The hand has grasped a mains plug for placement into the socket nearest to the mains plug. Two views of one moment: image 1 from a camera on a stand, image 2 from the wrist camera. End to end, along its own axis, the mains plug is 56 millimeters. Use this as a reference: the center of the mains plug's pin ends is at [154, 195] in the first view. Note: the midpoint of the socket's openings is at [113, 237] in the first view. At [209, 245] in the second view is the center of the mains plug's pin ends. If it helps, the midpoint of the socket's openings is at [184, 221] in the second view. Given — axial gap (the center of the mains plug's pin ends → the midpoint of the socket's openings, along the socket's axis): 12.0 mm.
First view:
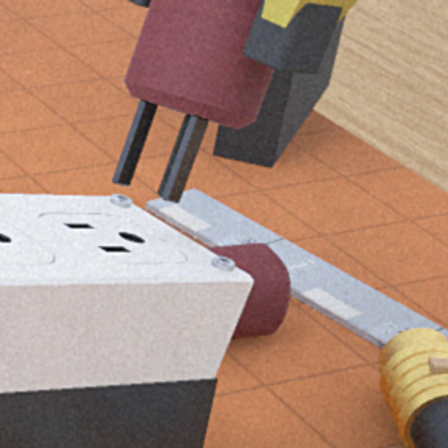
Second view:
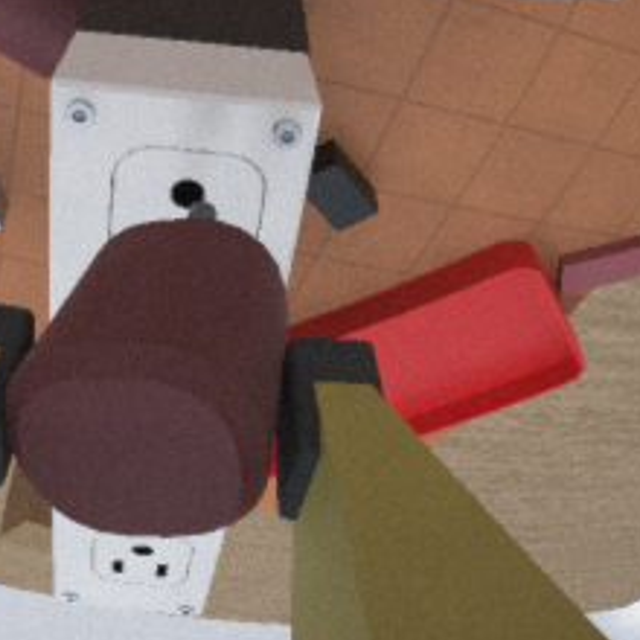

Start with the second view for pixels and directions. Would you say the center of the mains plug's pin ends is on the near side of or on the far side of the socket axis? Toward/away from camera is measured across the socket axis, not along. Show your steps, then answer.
The second view: tip at [209, 245], socket at [184, 221]
The first view: tip at [154, 195], socket at [113, 237]
Let g be the gap along the axis, d the offset away from the second view's camera, and s the offset to the right in the second view
s ≈ 4.5 mm
In the second view it looks 3.7 mm out along the axis: 0.55 g + 0.83 d - 0.02 s = 3.7
In the first view it looks 11.4 mm out along the axis: 0.96 g - 0.22 d - 0.18 s = 11.4
Solving: g = 12.0 mm, d = -3.4 mm
Final answer: near side

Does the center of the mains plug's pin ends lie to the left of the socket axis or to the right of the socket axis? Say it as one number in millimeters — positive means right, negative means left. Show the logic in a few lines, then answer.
Tip at [209, 245], socket at [184, 221]
Gap along the axis ≈ 12.0 mm
Pushed straight in, it lands at [210, 207]
Its miss has a component of 24.7 px right
Scale that way ≈ 5.46 px/mm
Offset = 24.7 / 5.46 = 4.5 mm
Final answer: 4.5

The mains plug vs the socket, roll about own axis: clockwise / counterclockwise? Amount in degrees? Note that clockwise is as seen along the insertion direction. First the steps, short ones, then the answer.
Across its tip, its midline runs from [168, 248] to [250, 241]
Matched to the socket, that would run from [167, 237] to [250, 252]
So it's rolled about 16° counterclockwise
Final answer: 16° counterclockwise

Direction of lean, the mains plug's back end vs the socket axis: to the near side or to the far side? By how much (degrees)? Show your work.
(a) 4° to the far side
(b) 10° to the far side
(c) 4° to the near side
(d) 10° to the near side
Tip at [209, 245]
50 mm back along its center line: [140, 428]
If it were straight, that would be at [199, 485]
The difference has a component of 45.2 px to the near side
At about 5.29 px/mm, that's 45.2 / 5.29 = 8.5 mm
Its back end leans asin(8.5 / 50) = 10° that way, so its tip points to the far side
Final answer: d

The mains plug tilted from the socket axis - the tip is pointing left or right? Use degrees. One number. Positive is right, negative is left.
8
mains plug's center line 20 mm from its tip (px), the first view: [186, 107]
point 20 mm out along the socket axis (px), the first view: [142, 153]
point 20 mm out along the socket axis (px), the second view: [179, 288]
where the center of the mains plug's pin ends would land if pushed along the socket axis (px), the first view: [136, 245]
